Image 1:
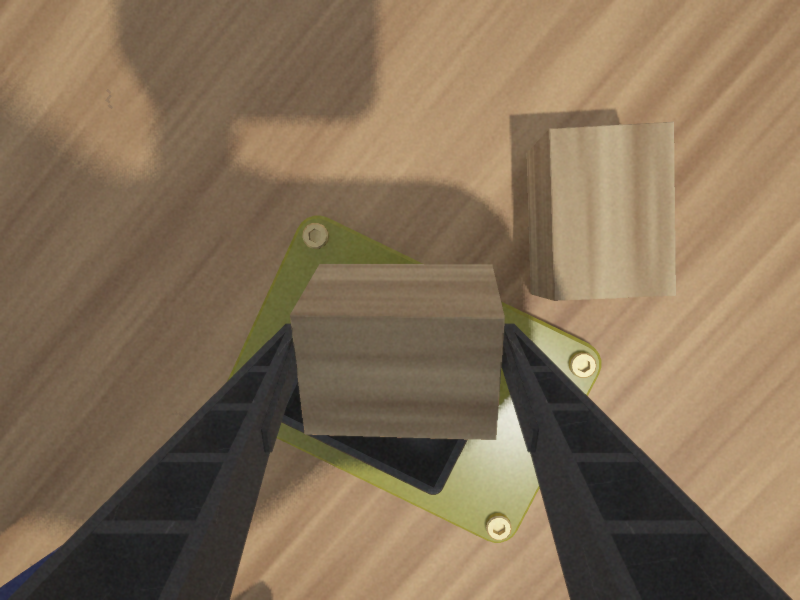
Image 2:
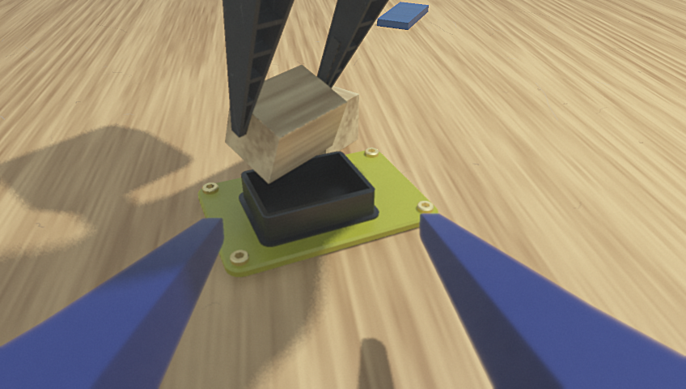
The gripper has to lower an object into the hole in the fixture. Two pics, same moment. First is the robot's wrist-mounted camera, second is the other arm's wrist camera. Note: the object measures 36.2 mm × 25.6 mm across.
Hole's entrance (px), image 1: (384, 396)
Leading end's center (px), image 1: (406, 318)
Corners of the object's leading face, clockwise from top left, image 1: (319, 263), (492, 264), (486, 369), (329, 366)
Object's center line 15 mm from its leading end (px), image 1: (401, 353)
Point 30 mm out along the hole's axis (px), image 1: (373, 438)
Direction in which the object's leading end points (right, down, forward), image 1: [0.07, -0.42, 0.90]
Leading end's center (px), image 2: (280, 144)
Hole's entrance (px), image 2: (306, 180)
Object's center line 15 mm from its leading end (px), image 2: (287, 117)
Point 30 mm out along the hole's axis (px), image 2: (303, 109)
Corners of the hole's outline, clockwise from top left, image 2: (245, 173), (338, 152), (370, 188), (268, 213)
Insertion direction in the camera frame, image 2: [0.00, 0.83, 0.56]
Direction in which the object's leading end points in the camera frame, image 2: [-0.26, 0.62, 0.74]
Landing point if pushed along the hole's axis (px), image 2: (281, 158)
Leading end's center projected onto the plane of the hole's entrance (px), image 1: (406, 315)
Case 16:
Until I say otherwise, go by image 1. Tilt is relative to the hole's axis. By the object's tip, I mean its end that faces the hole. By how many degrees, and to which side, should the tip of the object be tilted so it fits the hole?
2° to the left
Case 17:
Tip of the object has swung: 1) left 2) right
2
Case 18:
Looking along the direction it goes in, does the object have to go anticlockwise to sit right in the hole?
No
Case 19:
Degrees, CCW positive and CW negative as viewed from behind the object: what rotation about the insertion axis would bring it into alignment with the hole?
-26°
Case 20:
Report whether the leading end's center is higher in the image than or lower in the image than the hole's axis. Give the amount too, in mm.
19.3 mm higher
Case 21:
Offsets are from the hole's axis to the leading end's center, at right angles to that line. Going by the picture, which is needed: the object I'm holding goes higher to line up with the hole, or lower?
lower
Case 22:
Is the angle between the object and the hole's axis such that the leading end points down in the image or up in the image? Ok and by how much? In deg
21 degrees up
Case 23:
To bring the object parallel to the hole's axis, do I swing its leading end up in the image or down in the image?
Down
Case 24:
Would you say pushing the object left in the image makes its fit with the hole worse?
No
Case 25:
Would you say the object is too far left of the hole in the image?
No
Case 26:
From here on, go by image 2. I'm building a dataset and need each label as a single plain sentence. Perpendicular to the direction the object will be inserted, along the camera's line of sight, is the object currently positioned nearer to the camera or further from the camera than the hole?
It is positioned further from the camera.
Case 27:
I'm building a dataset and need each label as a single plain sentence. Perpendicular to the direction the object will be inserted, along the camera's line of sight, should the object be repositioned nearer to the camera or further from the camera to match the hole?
It should be repositioned nearer to the camera.
